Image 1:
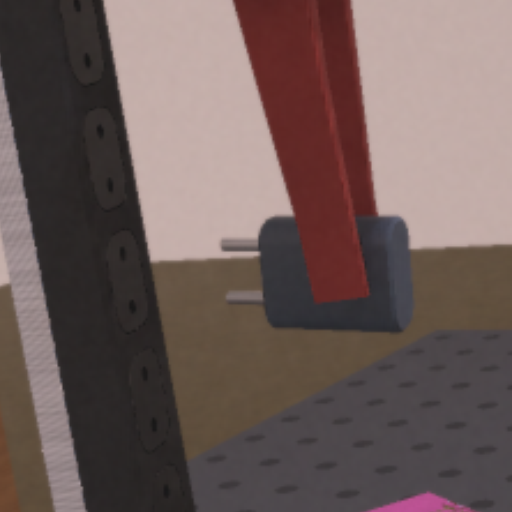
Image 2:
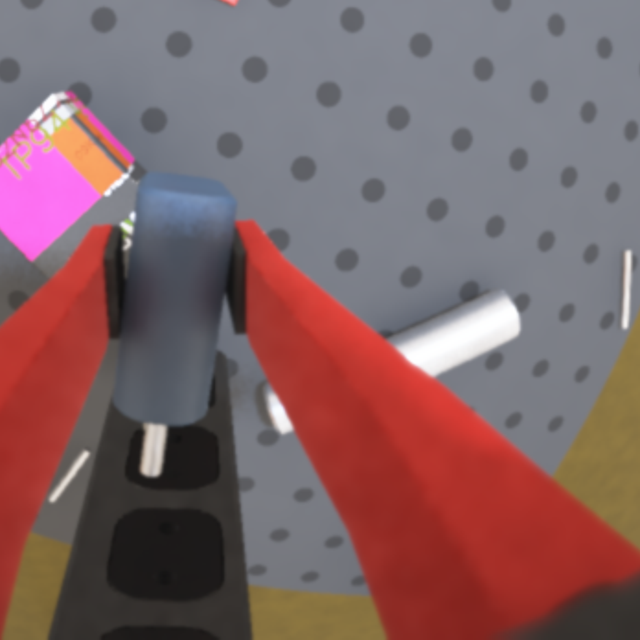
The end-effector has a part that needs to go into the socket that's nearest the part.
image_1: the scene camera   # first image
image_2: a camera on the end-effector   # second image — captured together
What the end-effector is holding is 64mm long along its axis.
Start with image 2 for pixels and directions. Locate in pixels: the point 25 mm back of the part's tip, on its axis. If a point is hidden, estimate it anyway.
(163, 356)

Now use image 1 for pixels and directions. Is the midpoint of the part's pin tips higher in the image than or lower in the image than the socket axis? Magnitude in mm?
0.4 mm lower

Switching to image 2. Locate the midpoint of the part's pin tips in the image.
(151, 450)

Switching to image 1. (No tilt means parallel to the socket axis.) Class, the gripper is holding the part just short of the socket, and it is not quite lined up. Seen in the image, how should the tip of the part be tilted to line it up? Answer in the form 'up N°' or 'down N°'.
down 7°

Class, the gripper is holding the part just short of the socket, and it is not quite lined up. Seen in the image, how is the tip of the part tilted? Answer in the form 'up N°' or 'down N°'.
up 7°

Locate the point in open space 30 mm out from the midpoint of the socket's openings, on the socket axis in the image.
(207, 271)

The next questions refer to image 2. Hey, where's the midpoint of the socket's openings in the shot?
(166, 551)

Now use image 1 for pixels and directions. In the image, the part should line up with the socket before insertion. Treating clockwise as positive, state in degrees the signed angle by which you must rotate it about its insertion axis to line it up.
+3°

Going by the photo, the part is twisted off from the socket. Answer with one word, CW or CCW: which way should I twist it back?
CW

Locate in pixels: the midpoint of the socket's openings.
(127, 280)

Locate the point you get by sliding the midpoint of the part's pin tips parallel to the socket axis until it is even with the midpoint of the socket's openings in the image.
(131, 281)

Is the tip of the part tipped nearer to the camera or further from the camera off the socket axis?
Further

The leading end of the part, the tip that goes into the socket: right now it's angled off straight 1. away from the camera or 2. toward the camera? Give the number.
1

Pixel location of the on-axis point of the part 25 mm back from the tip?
(291, 272)

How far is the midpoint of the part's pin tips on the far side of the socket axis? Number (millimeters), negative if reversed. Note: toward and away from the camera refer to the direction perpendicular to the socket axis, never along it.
3.2

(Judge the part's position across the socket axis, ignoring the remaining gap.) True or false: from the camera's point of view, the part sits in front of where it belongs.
False

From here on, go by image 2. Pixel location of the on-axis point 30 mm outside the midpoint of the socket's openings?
(164, 470)

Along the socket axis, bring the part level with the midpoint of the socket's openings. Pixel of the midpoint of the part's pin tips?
(155, 548)

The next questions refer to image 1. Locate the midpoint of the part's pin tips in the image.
(224, 271)
